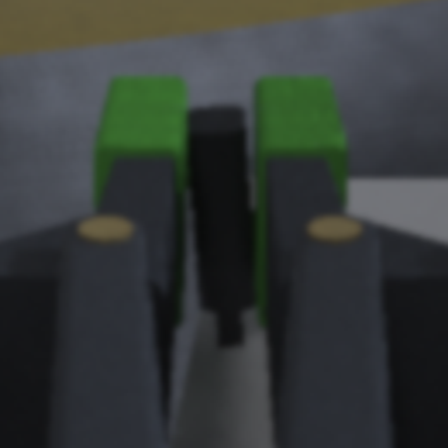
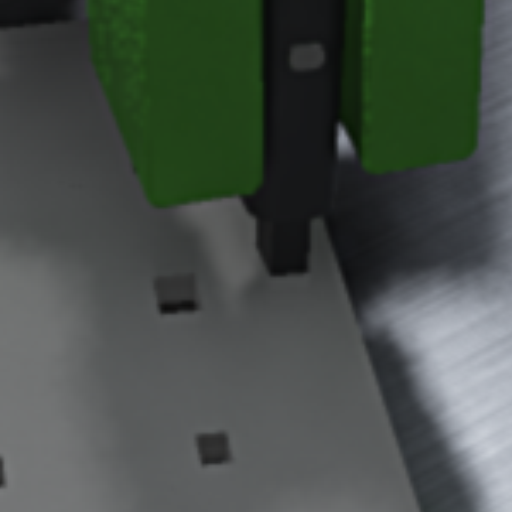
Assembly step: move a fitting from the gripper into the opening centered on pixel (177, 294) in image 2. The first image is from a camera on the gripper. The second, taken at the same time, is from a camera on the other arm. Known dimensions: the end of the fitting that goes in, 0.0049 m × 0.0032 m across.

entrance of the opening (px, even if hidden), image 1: x=305, y=332
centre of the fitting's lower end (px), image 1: x=231, y=337
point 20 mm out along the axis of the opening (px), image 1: x=308, y=187
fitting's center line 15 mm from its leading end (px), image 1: x=223, y=232
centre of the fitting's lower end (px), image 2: x=281, y=260
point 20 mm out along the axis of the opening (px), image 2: x=169, y=82
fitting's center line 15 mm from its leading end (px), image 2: x=289, y=97
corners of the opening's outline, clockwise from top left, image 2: x=151, y=277, x=193, y=273, x=203, y=310, x=160, y=315
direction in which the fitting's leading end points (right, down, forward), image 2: [0.04, 0.84, 0.54]
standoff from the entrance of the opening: 0.4 mm
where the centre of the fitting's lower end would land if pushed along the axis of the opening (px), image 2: x=281, y=264
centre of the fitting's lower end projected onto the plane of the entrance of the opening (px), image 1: x=231, y=339

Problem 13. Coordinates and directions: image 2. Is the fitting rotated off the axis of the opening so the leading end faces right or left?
left

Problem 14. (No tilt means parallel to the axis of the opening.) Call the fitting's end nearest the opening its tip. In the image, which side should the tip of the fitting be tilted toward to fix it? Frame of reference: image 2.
Right

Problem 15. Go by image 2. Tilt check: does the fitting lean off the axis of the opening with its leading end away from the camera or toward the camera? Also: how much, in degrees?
4° toward

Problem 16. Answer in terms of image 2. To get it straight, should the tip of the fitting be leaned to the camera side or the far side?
Lean it 4° to the far side.

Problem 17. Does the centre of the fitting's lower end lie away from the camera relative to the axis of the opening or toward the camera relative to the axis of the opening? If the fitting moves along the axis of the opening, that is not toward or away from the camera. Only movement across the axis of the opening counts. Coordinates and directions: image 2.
away

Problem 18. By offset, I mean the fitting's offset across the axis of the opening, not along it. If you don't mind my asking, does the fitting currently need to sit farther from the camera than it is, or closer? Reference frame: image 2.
closer

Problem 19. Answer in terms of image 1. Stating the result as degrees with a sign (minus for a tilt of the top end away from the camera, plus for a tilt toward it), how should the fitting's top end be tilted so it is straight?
-4°

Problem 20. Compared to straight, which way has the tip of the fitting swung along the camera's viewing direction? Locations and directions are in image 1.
Away from the camera
